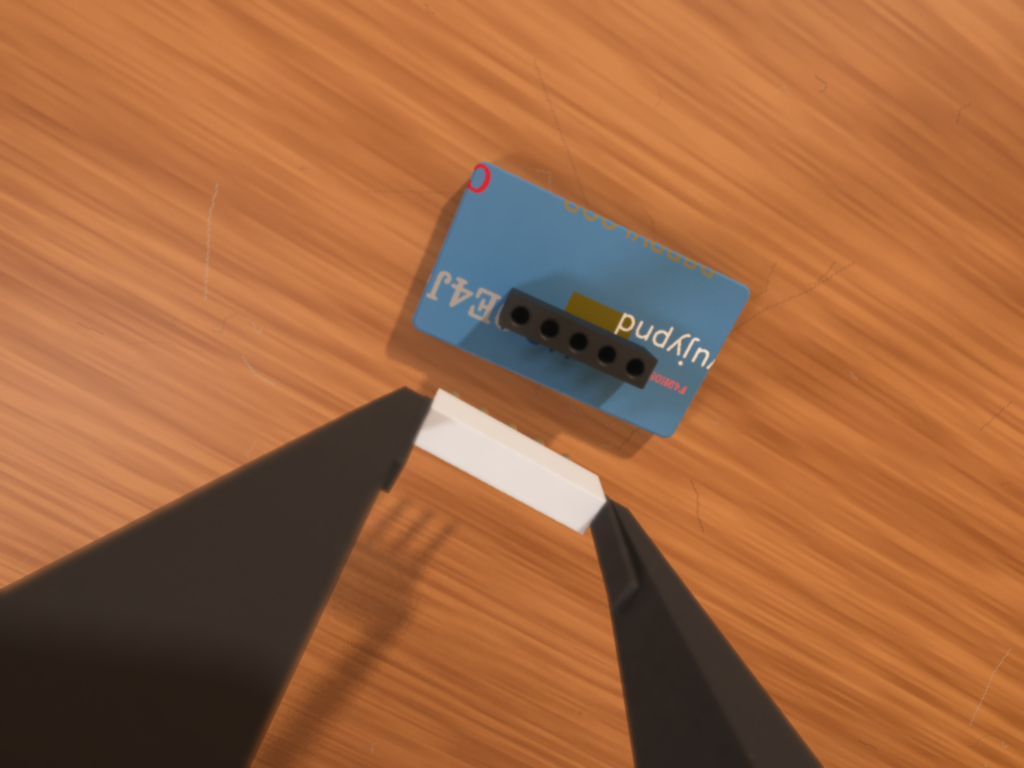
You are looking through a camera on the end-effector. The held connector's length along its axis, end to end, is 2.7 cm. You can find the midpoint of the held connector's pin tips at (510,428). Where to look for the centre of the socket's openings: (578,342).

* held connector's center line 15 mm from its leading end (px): (509,451)
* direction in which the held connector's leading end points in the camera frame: [0.00, -0.26, 0.97]
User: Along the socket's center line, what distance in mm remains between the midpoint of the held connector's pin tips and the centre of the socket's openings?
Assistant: Unclear when looking along the axis: probably 3 to 19 mm. A side view would help.
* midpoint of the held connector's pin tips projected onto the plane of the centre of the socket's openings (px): (510,419)
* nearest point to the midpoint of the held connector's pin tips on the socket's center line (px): (581,348)
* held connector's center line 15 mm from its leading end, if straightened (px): (509,451)
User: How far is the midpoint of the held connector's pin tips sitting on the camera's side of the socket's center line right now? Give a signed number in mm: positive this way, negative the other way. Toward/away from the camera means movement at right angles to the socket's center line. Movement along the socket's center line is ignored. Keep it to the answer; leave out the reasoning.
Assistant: -16.4
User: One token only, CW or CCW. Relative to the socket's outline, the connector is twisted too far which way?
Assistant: CW
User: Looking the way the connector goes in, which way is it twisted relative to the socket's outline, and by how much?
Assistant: Clockwise, 6°
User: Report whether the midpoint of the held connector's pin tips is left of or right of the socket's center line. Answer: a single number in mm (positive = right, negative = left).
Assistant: -20.8
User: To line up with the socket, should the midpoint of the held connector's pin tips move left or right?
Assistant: right
